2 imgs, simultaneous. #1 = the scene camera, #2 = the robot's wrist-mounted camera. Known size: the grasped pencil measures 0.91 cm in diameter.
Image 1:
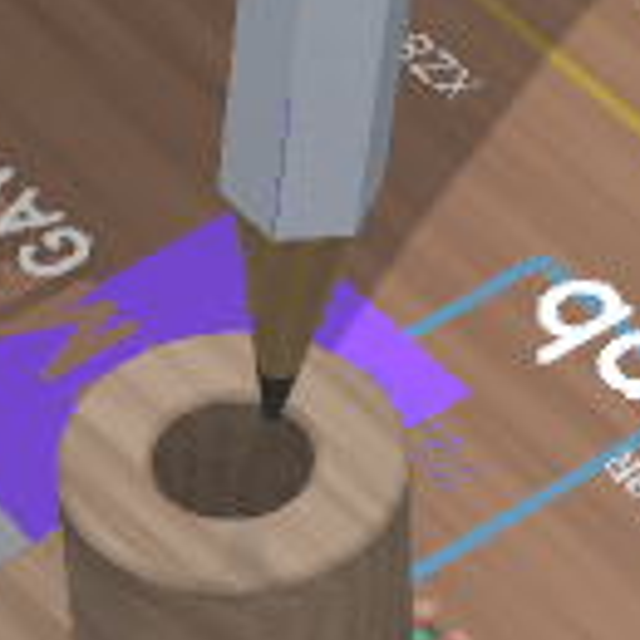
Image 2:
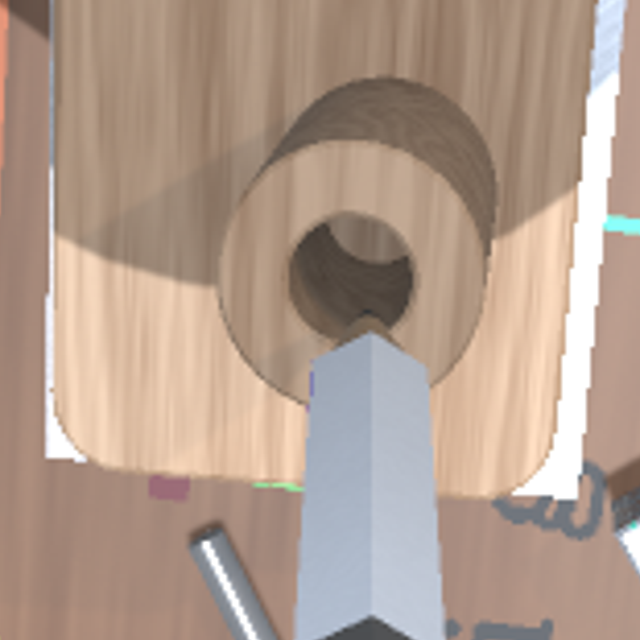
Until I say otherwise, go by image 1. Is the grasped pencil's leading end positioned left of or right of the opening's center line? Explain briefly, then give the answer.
Leading end at (271,416), opening at (232,454)
Gap along the axis ≈ 3.4 mm
Pushed straight in, it lands at (273,457)
Its miss has a component of 41.1 px right
Scale that way ≈ 17.39 px/mm
Offset = 41.1 / 17.39 = 2.4 mm
=> Right

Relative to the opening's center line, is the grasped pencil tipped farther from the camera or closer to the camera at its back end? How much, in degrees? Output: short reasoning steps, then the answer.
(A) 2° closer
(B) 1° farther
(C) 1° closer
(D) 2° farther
Leading end at (271,416)
20 mm back along its center line: (303,167)
If it were straight, that would be at (259,159)
The difference has a component of 8.5 px closer to the camera
At about 12.89 px/mm, that's 8.5 / 12.89 = 0.7 mm
Its back end leans asin(0.7 / 20) = 2° that way, so its leading end points farther from the camera
=> A

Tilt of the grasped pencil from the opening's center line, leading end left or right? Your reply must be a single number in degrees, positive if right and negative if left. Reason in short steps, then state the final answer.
Leading end at (271,416)
20 mm back along its center line: (303,167)
If it were straight, that would be at (259,159)
The difference has a component of 43.4 px right
At about 18.7 px/mm, that's 43.4 / 18.7 = 2.3 mm
Its back end leans asin(2.3 / 20) = 7° that way, so its leading end points left
=> -7

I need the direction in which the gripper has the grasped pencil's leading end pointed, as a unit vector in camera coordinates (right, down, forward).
[-0.11, 0.63, 0.77]

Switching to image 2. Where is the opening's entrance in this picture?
(349,281)

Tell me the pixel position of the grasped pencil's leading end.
(367,315)

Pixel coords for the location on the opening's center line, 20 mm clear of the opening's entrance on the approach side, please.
(328,335)

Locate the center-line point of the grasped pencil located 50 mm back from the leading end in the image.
(367,574)

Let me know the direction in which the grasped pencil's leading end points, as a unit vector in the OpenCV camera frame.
[0.00, -0.50, 0.86]

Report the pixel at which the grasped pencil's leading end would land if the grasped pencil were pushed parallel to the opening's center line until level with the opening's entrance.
(370,306)
